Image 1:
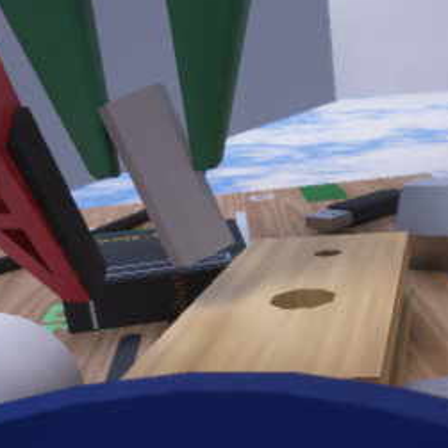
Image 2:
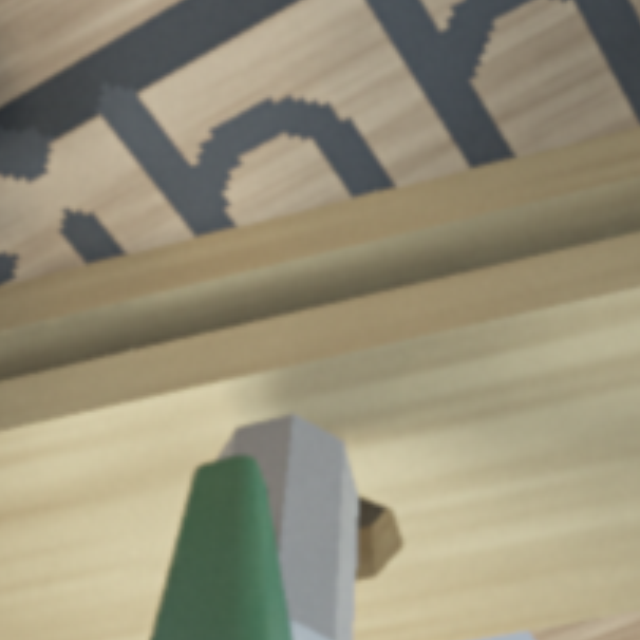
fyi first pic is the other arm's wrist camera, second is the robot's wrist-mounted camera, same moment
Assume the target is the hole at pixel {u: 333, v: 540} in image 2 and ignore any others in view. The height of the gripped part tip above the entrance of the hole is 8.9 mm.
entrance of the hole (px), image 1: (302, 298)
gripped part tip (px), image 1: (204, 254)
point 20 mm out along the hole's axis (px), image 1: (291, 185)
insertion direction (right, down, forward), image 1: [0.08, 0.93, 0.36]
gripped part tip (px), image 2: (282, 481)
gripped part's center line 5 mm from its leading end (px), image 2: (279, 512)
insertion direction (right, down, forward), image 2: [0.04, -0.76, 0.64]
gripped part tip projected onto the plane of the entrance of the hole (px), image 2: (280, 402)
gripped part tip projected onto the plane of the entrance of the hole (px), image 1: (211, 302)
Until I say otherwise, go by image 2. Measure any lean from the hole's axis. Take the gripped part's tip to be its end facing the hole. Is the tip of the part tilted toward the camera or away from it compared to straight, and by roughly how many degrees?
Away from the camera, 18°
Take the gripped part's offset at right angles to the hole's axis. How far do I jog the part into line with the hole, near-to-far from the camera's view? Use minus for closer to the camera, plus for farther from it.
+16.2 mm
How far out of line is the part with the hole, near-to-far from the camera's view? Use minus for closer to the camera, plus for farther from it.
-16.2 mm
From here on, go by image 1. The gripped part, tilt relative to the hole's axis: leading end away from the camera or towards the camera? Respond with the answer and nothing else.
towards
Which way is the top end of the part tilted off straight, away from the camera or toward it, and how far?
Away from the camera, 6 degrees
